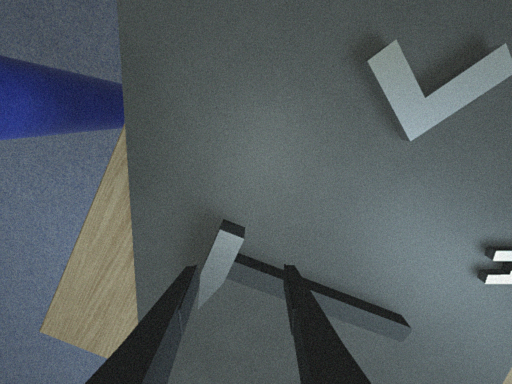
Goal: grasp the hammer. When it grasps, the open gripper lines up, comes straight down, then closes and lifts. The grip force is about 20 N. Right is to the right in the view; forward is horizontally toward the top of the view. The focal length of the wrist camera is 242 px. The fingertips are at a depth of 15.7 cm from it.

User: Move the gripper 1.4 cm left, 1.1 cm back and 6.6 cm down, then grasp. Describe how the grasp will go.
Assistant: It's held firmly, and lifts cleanly.

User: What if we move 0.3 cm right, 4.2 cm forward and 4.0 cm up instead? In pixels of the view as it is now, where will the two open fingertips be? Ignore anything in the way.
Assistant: (179, 250) and (304, 249)

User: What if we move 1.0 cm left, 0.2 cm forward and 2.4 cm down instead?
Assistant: (191, 253) and (266, 252)

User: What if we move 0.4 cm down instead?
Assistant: (200, 270) and (282, 270)

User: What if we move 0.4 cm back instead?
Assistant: (199, 279) and (283, 279)
